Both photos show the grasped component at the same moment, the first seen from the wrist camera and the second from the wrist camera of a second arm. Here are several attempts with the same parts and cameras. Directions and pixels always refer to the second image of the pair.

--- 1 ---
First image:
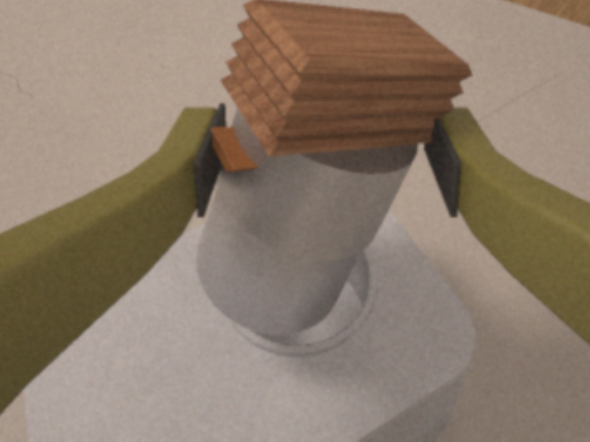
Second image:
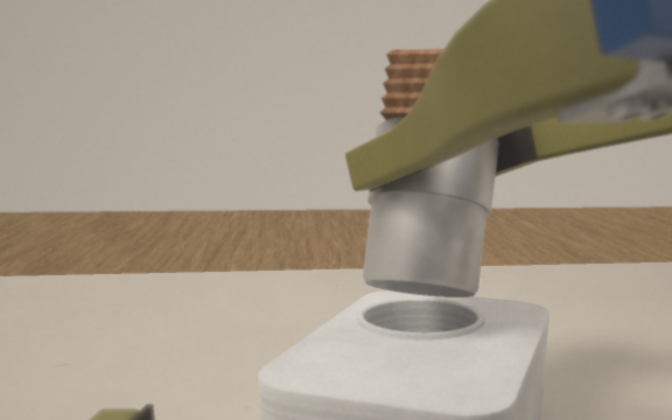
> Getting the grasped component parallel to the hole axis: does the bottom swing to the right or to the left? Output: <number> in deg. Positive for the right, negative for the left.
+5
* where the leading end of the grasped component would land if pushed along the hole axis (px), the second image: (419, 323)

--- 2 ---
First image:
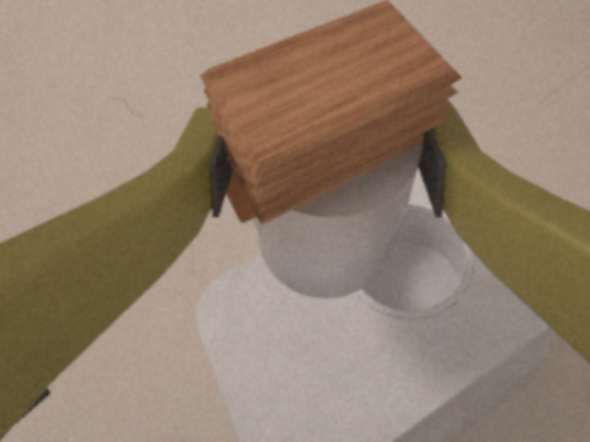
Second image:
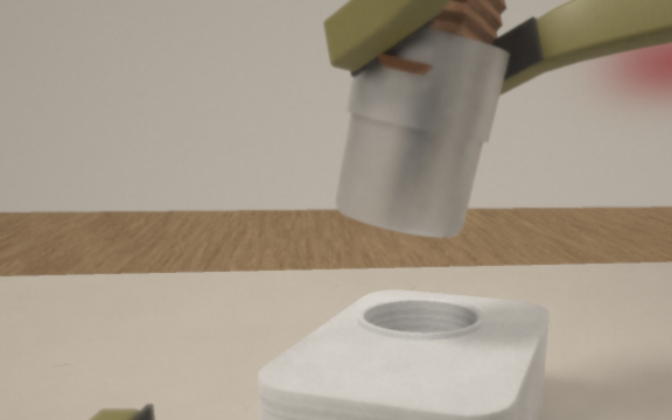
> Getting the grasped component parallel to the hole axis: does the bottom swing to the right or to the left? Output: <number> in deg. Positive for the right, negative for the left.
+11
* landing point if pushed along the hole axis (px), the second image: (397, 338)

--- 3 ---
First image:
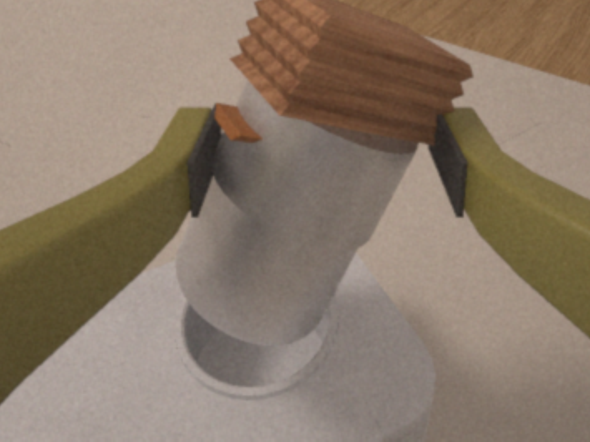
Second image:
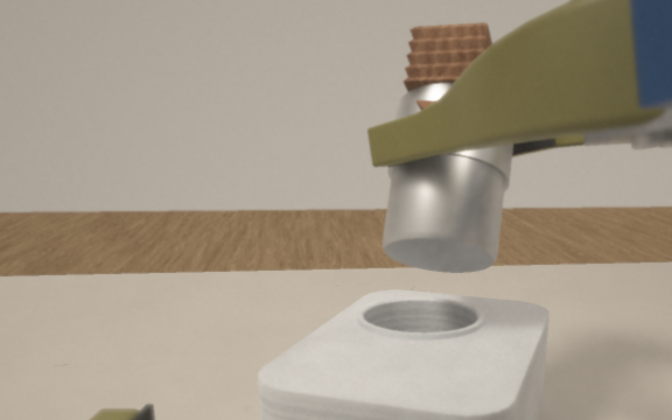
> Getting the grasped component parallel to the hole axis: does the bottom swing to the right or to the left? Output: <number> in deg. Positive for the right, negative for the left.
+5
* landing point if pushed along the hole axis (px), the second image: (437, 319)

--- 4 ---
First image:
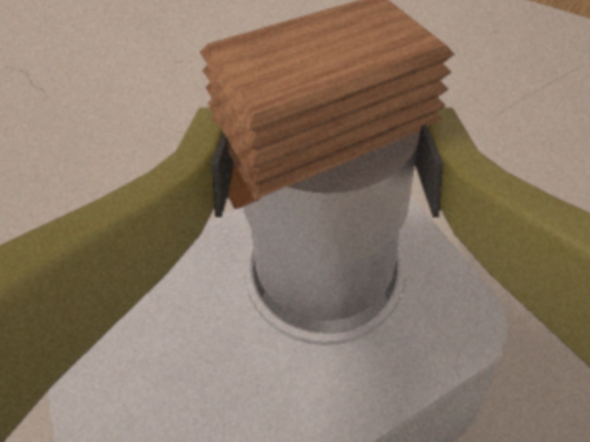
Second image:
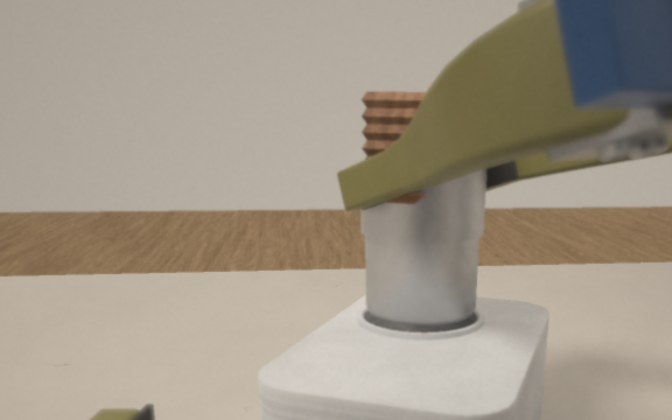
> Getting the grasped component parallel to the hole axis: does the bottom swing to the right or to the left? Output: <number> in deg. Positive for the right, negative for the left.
0
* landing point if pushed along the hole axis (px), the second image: (420, 314)

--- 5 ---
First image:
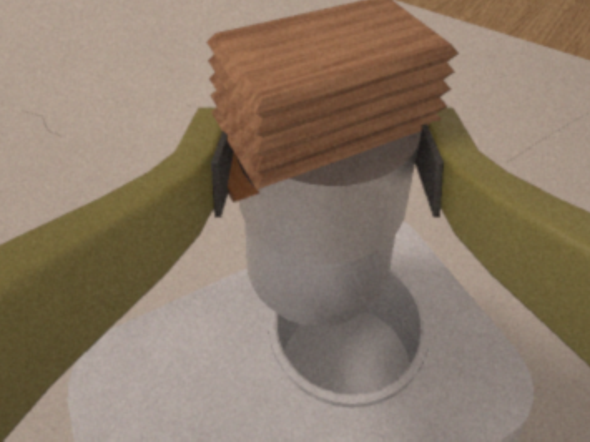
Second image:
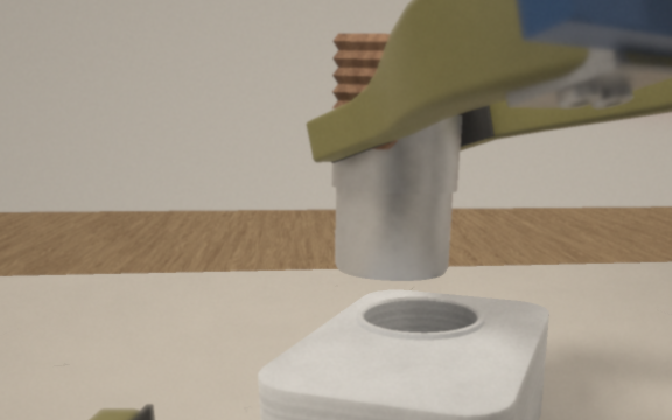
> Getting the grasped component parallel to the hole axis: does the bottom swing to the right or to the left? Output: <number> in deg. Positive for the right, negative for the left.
+2
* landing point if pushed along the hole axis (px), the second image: (391, 315)
